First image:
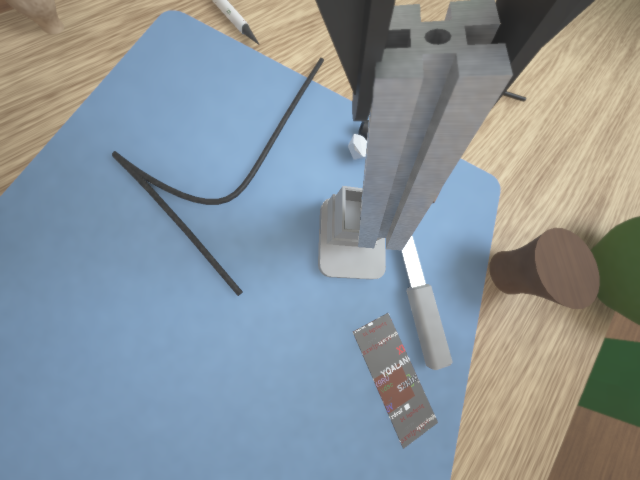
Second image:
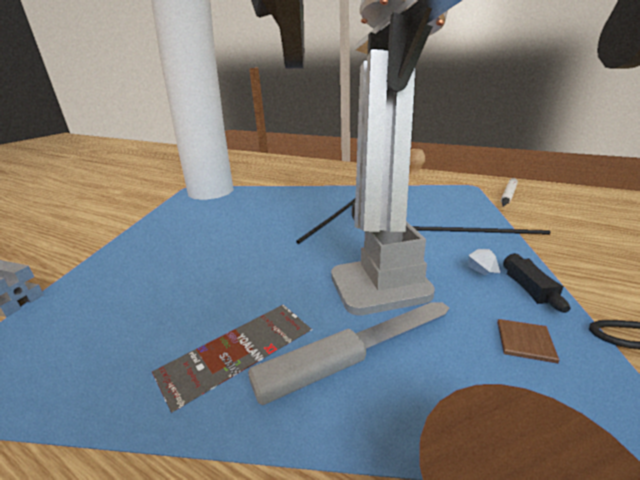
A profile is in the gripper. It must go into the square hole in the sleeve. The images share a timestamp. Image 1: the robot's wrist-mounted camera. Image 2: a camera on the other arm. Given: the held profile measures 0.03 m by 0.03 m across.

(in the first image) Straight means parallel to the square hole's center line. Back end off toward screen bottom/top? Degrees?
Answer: Toward screen top, 9°
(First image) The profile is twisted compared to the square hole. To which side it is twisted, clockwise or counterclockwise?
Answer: Clockwise
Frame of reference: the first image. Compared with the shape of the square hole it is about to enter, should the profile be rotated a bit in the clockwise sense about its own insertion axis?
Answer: No
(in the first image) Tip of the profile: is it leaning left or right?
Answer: Right.
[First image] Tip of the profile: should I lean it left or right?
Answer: Left.
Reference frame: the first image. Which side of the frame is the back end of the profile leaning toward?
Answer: Left
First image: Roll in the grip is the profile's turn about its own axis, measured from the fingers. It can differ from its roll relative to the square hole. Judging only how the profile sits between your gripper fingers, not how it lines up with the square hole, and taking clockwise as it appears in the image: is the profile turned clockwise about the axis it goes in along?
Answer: Yes
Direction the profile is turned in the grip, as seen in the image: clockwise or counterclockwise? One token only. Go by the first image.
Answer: clockwise
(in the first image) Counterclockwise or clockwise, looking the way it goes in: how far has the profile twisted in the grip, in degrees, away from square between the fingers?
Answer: clockwise, 7 degrees
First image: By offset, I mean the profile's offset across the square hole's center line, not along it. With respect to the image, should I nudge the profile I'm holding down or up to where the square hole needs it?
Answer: up
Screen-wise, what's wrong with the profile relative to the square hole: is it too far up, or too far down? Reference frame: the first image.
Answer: It's too far down on the screen.
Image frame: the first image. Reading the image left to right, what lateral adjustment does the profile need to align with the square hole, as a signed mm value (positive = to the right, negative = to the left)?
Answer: -7.3 mm
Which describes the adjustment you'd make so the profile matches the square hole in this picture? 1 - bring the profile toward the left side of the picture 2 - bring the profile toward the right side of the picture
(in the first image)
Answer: 1
